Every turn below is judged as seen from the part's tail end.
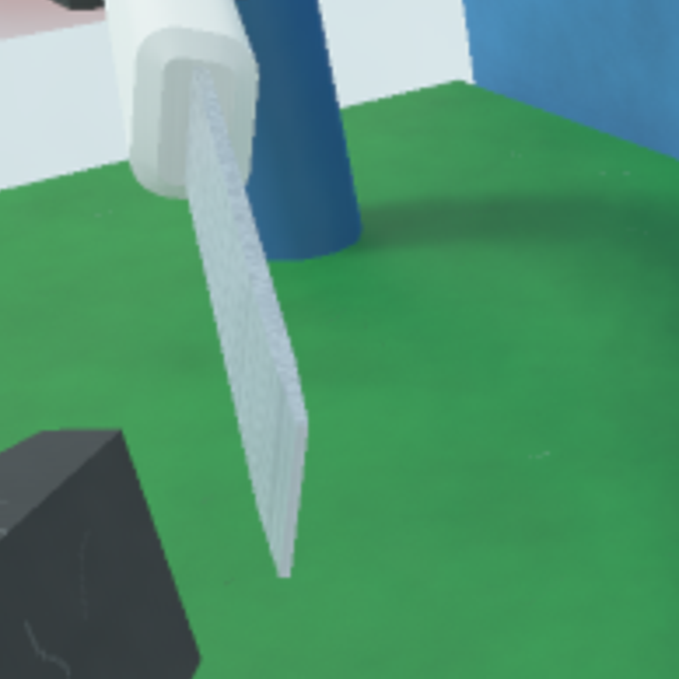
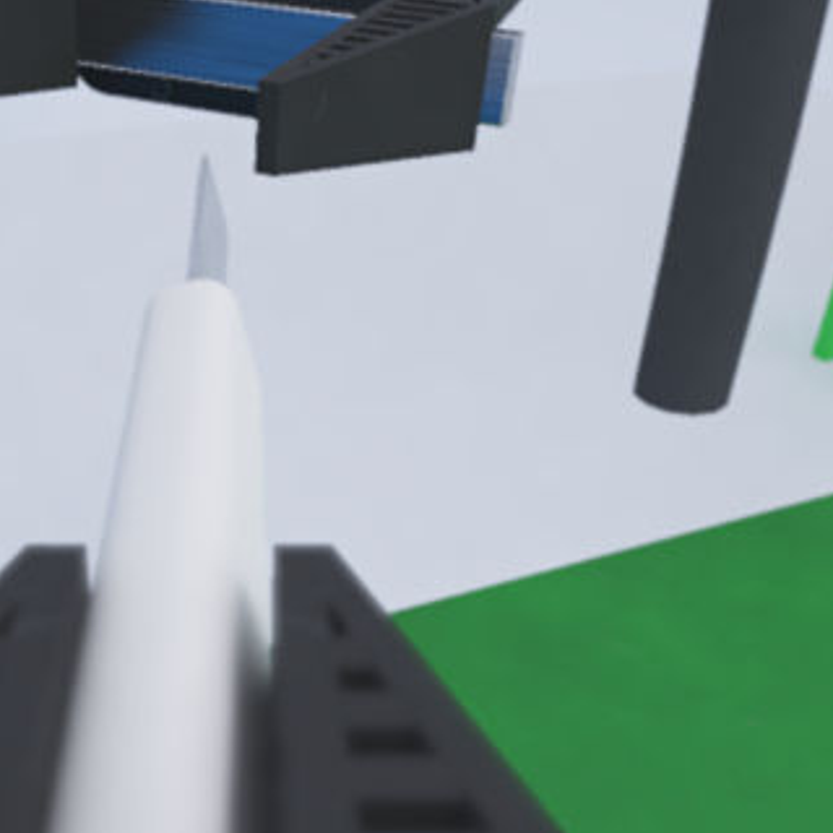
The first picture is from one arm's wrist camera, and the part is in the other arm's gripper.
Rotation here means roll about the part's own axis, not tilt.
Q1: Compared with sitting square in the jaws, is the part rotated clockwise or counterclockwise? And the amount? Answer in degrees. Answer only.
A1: 16° counterclockwise
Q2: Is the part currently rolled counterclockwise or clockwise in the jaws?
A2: counterclockwise
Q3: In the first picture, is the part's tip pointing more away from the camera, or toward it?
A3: toward
